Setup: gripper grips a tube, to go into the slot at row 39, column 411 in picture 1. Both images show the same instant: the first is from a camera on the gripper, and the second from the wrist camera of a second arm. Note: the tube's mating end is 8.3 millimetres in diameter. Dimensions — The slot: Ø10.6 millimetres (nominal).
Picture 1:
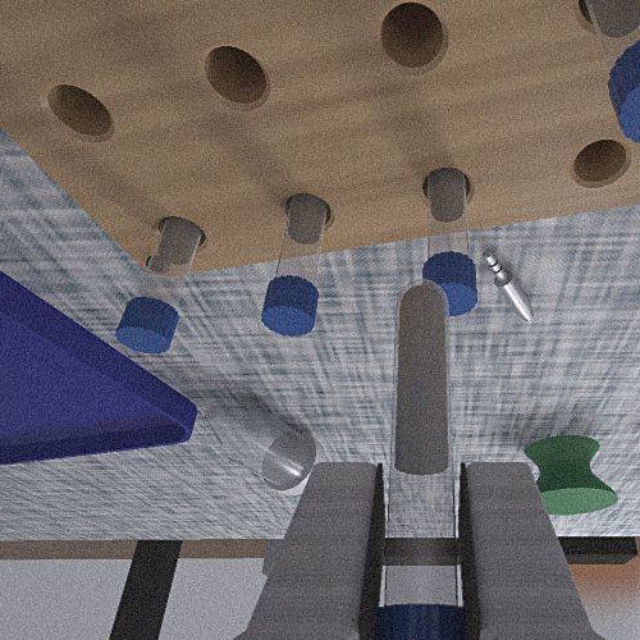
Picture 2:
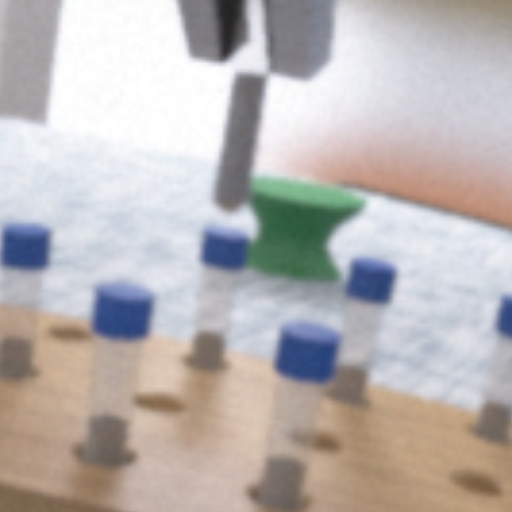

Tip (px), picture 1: (422, 285)
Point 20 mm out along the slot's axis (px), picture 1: (409, 109)
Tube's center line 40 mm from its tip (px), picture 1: (421, 544)
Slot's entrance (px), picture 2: (160, 402)
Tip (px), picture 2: (227, 215)
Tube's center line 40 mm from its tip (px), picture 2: (258, 26)
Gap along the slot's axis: 36.4 mm
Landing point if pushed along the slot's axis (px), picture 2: (201, 378)
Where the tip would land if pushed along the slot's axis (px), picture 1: (423, 145)

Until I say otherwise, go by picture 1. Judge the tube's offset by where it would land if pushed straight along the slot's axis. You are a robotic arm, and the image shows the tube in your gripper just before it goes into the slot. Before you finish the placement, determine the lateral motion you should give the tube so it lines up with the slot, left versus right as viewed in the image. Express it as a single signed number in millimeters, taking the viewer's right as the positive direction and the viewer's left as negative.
-2.4 mm

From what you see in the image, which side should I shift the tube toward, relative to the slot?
The left

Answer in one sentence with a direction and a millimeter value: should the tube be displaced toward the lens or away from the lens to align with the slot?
It should be displaced 20.3 mm toward the lens.

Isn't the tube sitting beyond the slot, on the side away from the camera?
Yes
